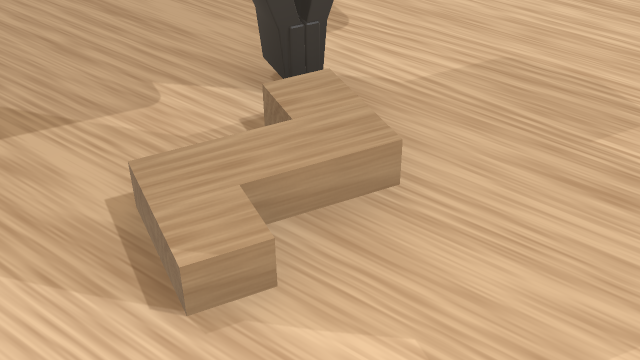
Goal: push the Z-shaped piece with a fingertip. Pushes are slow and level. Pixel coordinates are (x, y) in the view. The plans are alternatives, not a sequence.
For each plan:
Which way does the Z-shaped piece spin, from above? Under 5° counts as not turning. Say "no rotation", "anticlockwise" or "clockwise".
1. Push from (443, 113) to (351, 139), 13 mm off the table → no rotation
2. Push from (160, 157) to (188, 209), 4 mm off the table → anticlockwise
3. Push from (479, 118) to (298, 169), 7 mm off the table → no rotation
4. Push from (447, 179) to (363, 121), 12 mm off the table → anticlockwise
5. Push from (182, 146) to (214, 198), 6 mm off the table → anticlockwise
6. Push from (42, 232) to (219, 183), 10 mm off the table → no rotation
